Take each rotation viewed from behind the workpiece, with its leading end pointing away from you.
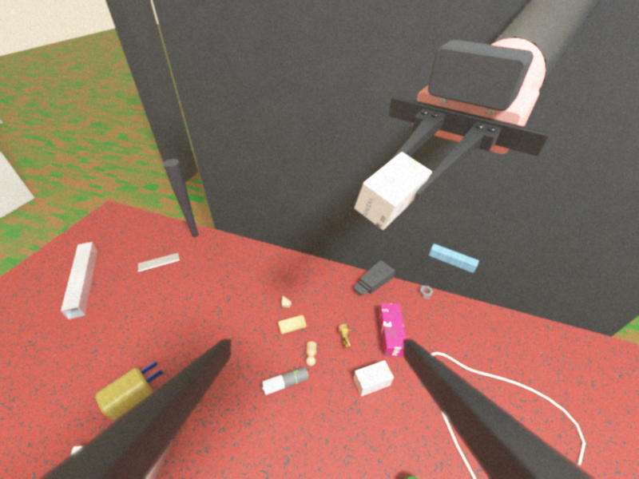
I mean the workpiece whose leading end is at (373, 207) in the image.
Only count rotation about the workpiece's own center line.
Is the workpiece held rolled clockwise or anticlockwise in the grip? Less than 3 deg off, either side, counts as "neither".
anticlockwise
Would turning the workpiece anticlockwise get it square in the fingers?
no
